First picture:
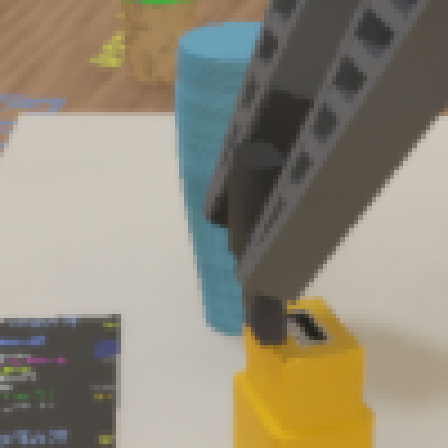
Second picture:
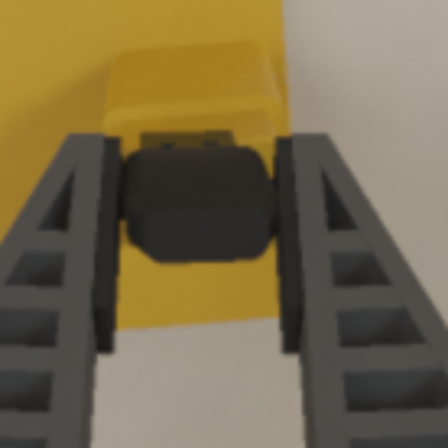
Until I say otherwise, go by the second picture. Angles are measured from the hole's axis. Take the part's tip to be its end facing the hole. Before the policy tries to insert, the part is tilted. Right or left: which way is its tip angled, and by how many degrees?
Left, 4 degrees

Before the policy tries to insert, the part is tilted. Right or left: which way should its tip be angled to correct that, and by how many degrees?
Right, 4 degrees

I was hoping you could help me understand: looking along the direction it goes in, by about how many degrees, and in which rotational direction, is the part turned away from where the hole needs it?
5° clockwise

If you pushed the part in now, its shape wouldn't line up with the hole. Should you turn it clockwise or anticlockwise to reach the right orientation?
Turn it anticlockwise.

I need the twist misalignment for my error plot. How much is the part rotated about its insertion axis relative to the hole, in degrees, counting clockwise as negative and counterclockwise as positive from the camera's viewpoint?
-5°

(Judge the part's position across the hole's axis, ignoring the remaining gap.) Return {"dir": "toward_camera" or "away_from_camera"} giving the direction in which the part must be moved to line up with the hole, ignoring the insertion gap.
{"dir": "away_from_camera"}

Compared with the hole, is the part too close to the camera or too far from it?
Too close

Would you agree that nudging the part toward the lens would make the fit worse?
Yes

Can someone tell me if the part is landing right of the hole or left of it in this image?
It's landing left of it.
